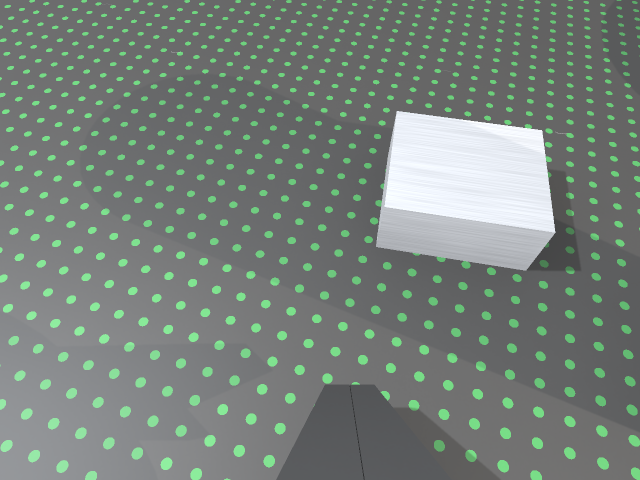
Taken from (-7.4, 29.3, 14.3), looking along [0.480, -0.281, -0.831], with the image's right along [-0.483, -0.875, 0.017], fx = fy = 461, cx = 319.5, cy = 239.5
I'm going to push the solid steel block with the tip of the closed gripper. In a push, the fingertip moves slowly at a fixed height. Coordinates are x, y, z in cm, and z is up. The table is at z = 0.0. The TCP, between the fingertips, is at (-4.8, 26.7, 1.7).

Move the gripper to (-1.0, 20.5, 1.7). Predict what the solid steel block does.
It slides along with almost no turn.

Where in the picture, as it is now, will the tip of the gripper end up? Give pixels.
(446, 206)
